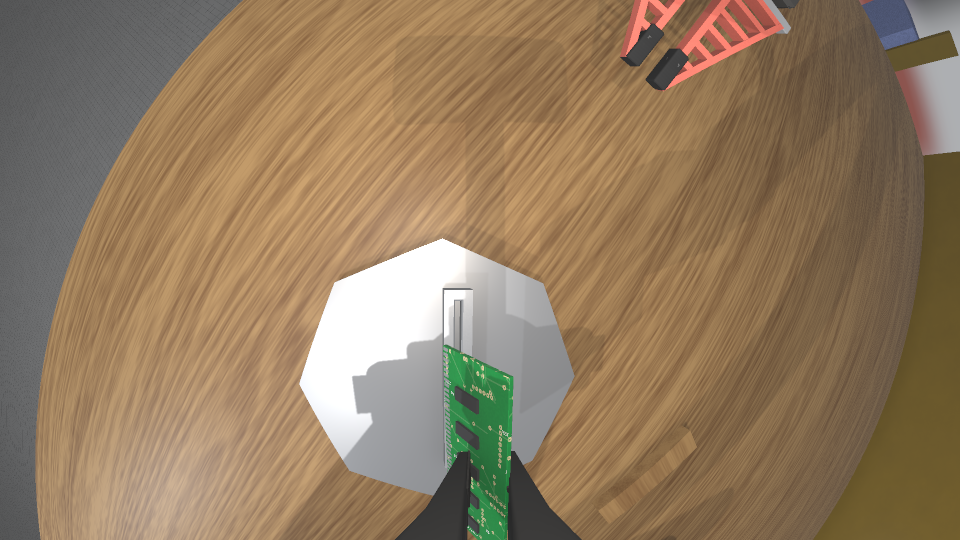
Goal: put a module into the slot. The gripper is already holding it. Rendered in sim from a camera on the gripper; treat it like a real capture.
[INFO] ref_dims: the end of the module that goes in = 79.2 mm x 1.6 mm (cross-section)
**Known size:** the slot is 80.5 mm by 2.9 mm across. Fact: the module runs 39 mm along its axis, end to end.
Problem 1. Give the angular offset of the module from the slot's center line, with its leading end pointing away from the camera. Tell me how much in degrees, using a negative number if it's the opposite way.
-7
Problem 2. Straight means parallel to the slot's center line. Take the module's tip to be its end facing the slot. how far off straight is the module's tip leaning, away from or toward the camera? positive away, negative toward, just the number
-7°
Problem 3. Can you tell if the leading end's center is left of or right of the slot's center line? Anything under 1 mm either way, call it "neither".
Left
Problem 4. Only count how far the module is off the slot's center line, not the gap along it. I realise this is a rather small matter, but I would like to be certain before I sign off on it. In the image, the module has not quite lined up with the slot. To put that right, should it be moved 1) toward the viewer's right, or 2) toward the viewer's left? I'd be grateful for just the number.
1
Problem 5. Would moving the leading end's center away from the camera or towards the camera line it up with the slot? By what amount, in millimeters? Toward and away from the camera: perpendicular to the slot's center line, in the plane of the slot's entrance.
Towards, 9.1 mm
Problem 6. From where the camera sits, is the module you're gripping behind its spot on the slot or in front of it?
Behind
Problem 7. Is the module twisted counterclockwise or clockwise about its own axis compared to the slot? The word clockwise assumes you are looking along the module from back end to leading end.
Counterclockwise
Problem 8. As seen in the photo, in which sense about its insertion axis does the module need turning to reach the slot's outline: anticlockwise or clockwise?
clockwise
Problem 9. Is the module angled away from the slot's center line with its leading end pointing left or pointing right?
Left
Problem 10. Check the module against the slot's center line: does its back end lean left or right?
Right
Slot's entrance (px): [457, 386]
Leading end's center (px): [447, 437]
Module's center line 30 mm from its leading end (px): [490, 474]
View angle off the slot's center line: 23°
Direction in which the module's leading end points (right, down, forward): [-0.55, -0.06, 0.83]
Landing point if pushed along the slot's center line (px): [440, 410]
